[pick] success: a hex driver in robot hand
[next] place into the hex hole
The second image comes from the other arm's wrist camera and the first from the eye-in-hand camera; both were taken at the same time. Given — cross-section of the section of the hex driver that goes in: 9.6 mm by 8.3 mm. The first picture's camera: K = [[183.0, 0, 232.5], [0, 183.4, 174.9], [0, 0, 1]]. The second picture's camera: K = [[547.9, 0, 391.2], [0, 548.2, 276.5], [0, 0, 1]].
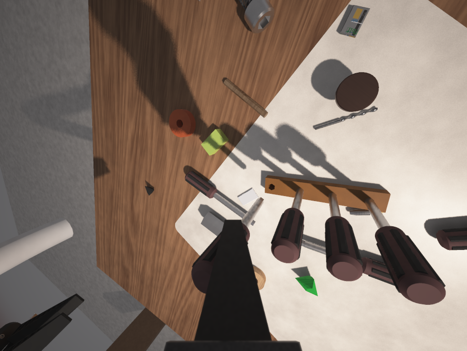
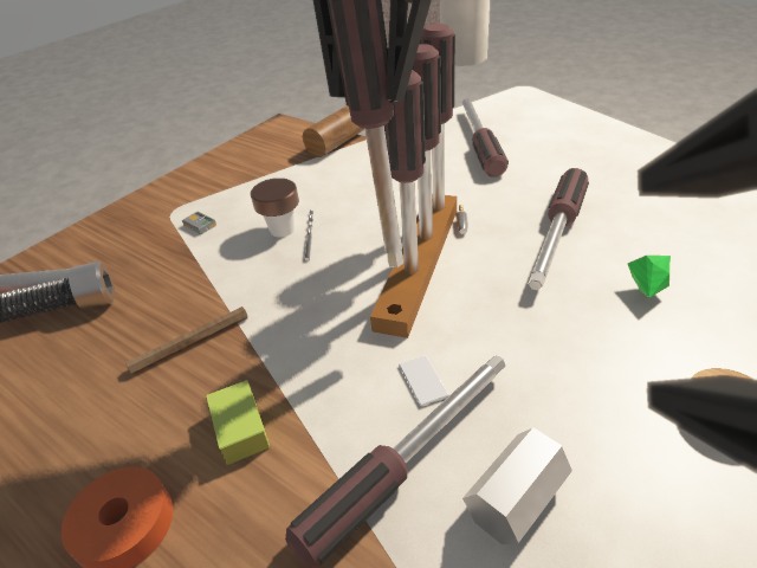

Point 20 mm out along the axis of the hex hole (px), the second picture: (392, 285)
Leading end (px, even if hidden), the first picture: (260, 200)
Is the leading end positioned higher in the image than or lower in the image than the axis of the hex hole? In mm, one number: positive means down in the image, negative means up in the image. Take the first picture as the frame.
+4.7
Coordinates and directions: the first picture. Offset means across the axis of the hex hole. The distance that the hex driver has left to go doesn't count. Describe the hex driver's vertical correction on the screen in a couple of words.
Move it up
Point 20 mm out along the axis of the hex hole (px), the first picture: (268, 191)
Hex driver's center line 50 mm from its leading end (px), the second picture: (383, 185)
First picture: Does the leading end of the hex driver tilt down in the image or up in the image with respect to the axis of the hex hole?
Down
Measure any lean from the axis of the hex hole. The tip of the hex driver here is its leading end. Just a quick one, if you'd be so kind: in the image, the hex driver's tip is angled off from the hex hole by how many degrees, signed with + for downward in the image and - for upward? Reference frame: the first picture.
+5.1°
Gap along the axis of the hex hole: 41.2 mm
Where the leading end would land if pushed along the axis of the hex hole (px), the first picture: (268, 189)
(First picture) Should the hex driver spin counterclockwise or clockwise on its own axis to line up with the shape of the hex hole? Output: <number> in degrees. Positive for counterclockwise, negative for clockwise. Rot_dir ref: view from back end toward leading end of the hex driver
0.0
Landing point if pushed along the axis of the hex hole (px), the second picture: (399, 315)
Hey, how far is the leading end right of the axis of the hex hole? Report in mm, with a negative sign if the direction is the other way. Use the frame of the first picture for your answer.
-4.4
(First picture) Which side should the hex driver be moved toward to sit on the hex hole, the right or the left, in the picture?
right
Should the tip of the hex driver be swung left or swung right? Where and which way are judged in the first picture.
It should be swung right.
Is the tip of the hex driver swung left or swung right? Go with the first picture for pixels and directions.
It's swung left.
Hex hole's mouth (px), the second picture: (394, 309)
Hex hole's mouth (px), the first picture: (271, 187)
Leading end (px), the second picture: (395, 263)
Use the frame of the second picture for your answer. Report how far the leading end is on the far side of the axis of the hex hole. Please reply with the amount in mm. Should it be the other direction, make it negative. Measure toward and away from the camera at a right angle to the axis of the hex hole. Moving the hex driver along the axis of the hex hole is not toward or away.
-5.8
